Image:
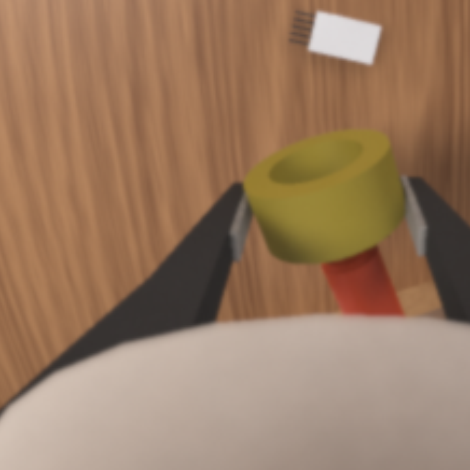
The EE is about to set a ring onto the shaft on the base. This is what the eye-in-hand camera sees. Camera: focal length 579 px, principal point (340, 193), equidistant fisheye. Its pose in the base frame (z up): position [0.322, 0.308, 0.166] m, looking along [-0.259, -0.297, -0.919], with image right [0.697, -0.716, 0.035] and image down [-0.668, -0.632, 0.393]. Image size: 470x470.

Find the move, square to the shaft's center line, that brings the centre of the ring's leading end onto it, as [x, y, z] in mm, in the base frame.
[-0.1, 0.0, 0.2]
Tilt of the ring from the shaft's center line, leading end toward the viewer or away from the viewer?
Away
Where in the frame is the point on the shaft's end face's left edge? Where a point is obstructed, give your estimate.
(324, 261)
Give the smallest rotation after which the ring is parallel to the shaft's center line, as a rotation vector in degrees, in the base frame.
[-1, 1, 4]
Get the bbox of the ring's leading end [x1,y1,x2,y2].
[267, 188, 406, 265]
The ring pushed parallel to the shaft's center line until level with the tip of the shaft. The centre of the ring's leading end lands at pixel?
(347, 251)
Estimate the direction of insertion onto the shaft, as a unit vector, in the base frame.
[-0.43, -0.90, 0.00]
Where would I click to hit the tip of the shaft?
(347, 251)
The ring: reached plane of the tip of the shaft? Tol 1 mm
No
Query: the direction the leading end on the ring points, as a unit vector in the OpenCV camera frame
[0.27, 0.87, 0.41]
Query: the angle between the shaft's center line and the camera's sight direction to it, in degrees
62
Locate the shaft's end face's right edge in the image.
(370, 241)
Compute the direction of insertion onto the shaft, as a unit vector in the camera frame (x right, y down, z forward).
[0.35, 0.86, 0.38]
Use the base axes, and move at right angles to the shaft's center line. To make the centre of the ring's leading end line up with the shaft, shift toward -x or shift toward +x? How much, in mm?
0 mm
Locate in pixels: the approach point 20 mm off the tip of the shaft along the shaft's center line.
(320, 188)
